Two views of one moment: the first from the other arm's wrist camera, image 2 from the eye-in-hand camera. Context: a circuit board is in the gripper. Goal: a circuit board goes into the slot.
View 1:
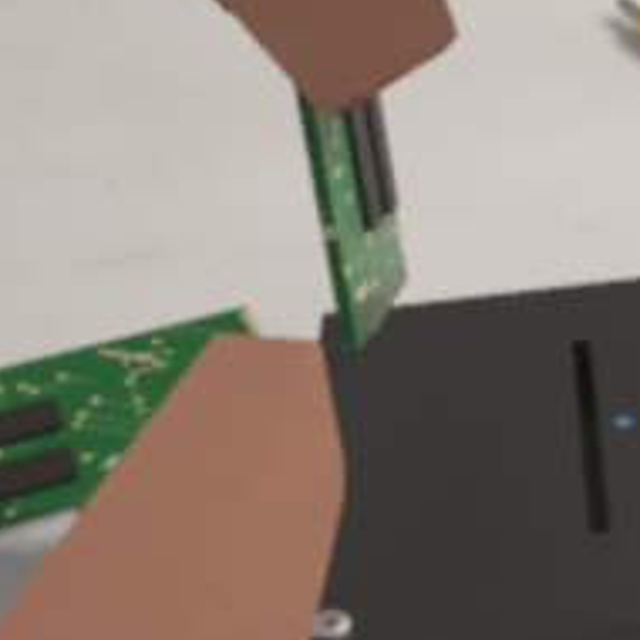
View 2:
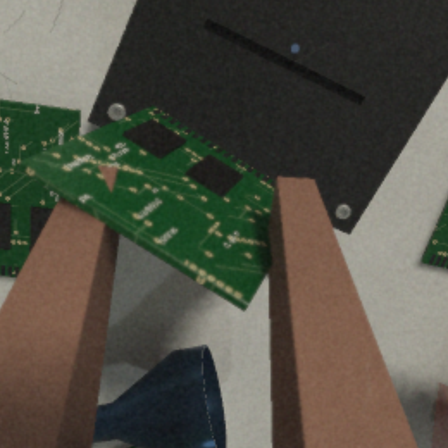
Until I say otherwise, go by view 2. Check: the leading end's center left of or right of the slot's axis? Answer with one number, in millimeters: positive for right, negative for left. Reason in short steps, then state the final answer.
Leading end at [229, 156], slot at [286, 63]
Gap along the axis ≈ 15.8 mm
Pushed straight in, it lands at [228, 132]
Its miss has a component of 69.7 px left
Scale that way ≈ 4.2 px/mm
Offset = 69.7 / 4.2 = 16.6 mm
Answer: -16.6
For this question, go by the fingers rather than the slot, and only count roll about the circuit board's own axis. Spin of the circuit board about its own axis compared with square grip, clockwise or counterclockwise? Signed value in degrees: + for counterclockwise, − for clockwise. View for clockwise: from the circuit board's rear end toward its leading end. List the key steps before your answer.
Across its leading end, its midline runs from [152, 109] to [306, 204]
Square in the fingers, that would run from [143, 144] to [318, 169]
So it's rolled about 25° clockwise
Answer: -25
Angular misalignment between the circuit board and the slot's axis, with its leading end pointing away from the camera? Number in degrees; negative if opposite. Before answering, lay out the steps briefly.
Leading end at [229, 156]
50 mm back along its center line: [142, 228]
If it were straight, that would be at [235, 274]
The difference has a component of 53.7 px toward the camera
At about 5.57 px/mm, that's 53.7 / 5.57 = 9.6 mm
Its rear end leans asin(9.6 / 50) = 11° that way, so its leading end points away from the camera
Answer: 11
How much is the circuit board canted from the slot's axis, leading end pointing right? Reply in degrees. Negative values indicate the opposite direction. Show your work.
Leading end at [229, 156]
50 mm back along its center line: [142, 228]
If it were straight, that would be at [235, 274]
The difference has a component of 81.2 px left
At about 6.34 px/mm, that's 81.2 / 6.34 = 12.8 mm
Its rear end leans asin(12.8 / 50) = 15° that way, so its leading end points right
Answer: 15
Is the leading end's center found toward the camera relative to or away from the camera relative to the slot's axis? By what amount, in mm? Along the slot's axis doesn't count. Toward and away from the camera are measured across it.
away, 14.1 mm
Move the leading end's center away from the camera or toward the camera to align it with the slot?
toward
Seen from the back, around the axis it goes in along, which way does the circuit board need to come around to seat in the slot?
Counterclockwise
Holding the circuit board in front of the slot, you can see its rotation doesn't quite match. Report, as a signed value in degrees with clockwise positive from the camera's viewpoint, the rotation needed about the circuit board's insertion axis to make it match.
-2 degrees
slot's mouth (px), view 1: [589, 428]
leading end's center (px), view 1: [379, 314]
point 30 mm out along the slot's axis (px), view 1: [552, 199]
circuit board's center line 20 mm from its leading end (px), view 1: [347, 135]
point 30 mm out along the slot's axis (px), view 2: [300, 103]
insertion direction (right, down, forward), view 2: [-0.08, -0.46, 0.88]
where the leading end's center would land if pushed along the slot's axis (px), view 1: [407, 429]
